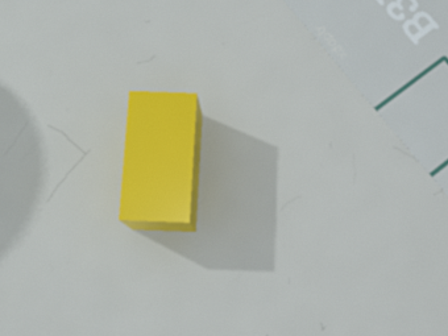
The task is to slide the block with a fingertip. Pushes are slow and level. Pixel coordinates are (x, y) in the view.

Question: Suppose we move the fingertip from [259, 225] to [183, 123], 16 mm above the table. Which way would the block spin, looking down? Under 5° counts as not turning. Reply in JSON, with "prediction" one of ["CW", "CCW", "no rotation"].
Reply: {"prediction": "CCW"}
